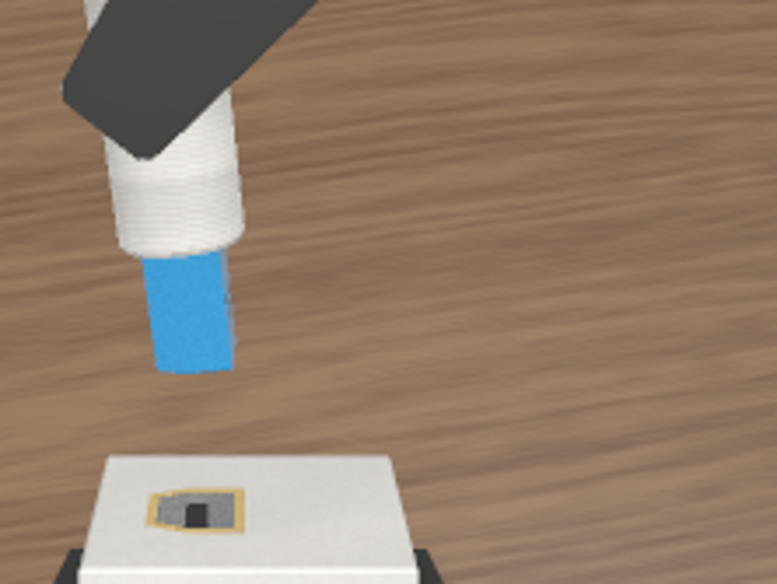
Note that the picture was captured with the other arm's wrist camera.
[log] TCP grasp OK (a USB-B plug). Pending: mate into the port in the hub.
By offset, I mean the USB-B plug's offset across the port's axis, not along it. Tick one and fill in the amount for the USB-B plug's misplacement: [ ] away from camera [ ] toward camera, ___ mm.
Away from camera, 3.0 mm
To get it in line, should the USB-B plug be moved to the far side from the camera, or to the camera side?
To the camera side, 3.0 mm.
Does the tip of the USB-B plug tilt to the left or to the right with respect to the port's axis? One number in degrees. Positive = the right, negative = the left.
6
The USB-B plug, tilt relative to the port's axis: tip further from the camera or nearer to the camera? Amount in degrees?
1 degree further
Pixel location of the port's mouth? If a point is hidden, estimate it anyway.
[196, 509]
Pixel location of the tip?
[197, 359]
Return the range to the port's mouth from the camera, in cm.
13.8 cm
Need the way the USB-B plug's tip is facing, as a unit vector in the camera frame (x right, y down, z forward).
[0.10, 0.92, 0.37]
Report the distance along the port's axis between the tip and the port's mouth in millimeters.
14.6 mm
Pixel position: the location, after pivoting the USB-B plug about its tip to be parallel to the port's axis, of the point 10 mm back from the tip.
[195, 259]
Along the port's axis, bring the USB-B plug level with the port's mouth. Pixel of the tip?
[199, 497]
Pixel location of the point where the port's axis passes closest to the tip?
[194, 369]
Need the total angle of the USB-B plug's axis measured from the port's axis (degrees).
6
